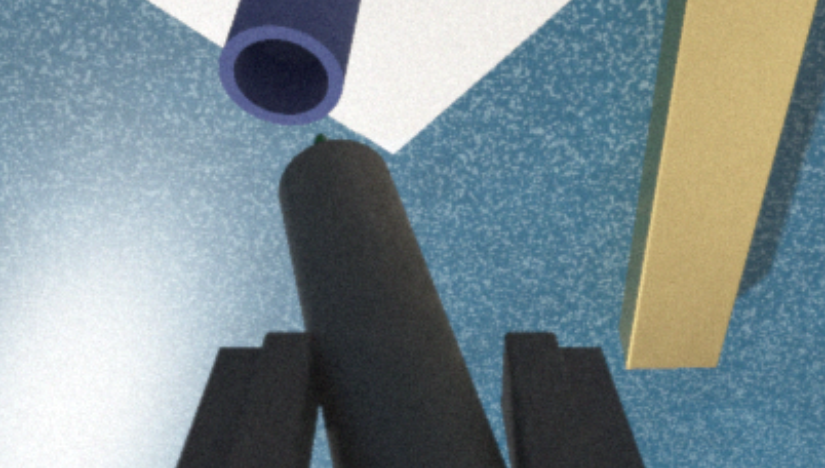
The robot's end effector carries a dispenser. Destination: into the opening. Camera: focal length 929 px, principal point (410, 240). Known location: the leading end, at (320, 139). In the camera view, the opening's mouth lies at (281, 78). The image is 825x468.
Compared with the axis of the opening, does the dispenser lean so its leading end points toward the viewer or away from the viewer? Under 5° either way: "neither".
Away
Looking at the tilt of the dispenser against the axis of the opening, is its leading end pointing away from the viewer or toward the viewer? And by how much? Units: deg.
18° away
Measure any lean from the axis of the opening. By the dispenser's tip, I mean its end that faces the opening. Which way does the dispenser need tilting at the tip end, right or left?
Right
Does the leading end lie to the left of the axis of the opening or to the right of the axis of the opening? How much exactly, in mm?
9.7 mm right
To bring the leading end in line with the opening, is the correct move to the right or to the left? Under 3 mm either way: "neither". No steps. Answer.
Left
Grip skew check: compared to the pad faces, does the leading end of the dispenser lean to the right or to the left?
Left
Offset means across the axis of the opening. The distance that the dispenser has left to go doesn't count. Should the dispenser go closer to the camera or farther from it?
Farther
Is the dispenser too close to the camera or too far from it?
Too close
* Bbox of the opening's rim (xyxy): [233, 39, 328, 114]
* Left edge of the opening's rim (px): (233, 65)
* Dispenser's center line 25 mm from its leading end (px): (343, 214)
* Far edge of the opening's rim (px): (273, 112)
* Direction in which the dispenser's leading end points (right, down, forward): [-0.22, -0.57, 0.79]
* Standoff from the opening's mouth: 16.9 mm
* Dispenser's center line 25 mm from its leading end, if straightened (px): (298, 243)
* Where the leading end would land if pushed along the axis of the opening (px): (333, 79)
